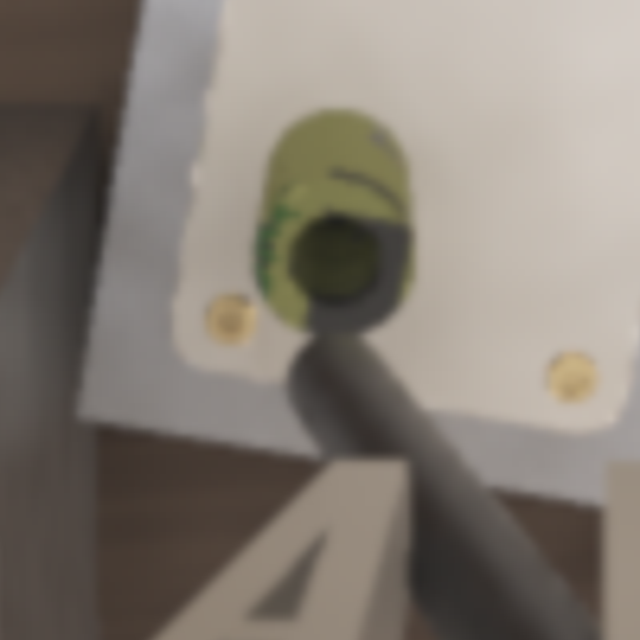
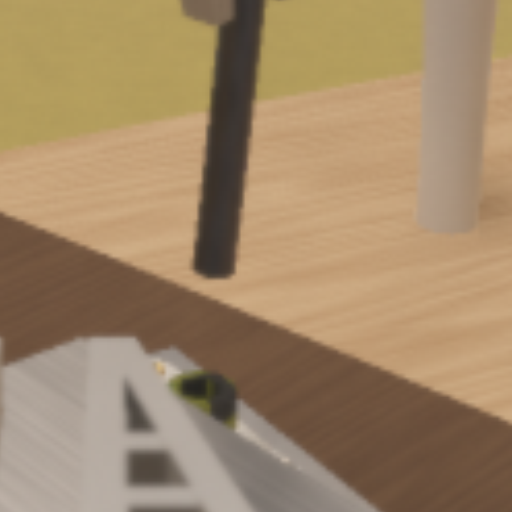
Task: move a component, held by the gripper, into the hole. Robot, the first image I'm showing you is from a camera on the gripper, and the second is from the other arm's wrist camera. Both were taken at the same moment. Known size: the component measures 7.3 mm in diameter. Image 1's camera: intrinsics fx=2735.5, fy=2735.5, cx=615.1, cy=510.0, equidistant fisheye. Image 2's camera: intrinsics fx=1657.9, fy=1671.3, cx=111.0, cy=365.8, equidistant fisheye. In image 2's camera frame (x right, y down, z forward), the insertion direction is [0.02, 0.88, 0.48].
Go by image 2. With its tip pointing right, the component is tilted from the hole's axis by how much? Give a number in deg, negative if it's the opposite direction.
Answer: -6.0

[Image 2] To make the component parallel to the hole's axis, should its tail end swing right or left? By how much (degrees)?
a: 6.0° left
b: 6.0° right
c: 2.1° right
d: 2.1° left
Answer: a

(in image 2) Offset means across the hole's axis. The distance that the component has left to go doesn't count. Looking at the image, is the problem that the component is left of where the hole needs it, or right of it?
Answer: It's right of it.

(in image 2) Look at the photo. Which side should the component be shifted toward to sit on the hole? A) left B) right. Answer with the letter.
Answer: A

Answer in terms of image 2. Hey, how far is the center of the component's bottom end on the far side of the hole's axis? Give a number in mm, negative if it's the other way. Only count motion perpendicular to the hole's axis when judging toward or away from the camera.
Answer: -2.2

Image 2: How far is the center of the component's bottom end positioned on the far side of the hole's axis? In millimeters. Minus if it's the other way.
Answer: -2.2

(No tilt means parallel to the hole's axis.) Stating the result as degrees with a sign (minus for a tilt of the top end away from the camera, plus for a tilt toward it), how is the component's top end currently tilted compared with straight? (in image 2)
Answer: -8.2°

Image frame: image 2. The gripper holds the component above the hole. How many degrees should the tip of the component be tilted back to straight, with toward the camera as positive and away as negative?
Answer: -8.2°
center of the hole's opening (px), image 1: (334, 261)
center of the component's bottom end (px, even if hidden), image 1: (334, 379)
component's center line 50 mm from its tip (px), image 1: (489, 596)
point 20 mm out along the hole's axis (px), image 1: (332, 326)
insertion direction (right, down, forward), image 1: [-0.09, -0.32, 0.94]
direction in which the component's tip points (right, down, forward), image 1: [-0.26, -0.28, 0.92]
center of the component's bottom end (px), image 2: (213, 274)
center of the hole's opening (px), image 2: (199, 387)
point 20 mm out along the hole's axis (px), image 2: (200, 284)
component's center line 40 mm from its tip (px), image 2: (239, 37)
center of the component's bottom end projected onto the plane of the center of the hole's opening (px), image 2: (212, 394)
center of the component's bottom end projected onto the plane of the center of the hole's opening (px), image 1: (336, 300)

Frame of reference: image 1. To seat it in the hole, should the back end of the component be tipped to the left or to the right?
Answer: left

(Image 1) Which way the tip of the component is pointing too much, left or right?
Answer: It points too much to the left.
